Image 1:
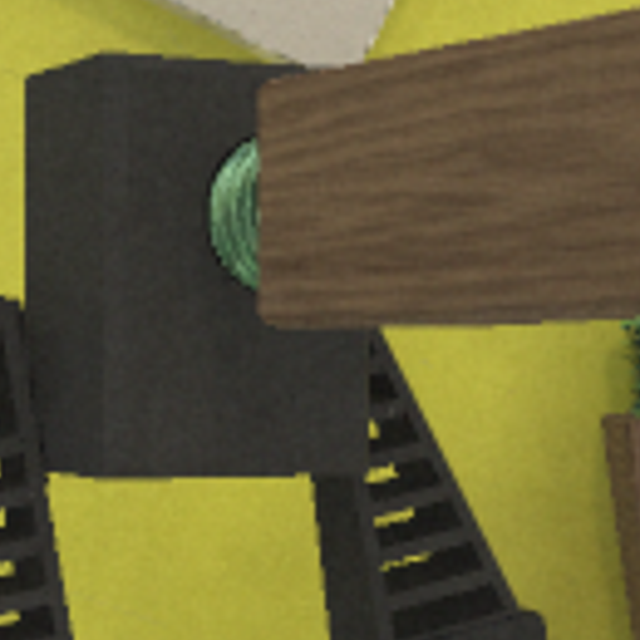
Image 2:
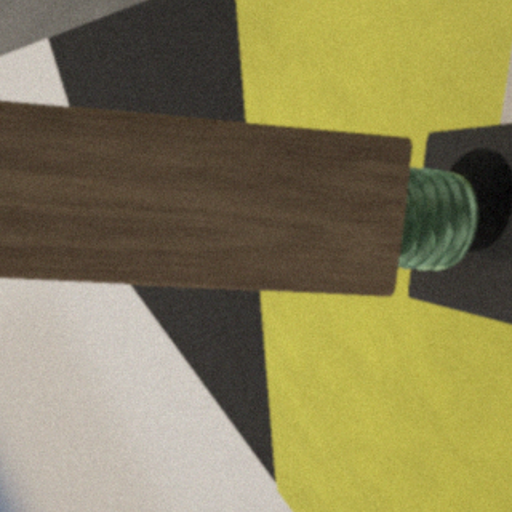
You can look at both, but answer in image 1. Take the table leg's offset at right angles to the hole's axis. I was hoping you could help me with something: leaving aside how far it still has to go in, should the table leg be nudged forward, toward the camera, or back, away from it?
back
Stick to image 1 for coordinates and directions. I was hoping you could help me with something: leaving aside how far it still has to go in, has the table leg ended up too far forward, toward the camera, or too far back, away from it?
forward
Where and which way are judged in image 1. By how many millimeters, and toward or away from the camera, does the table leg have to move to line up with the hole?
4 mm away from the camera.
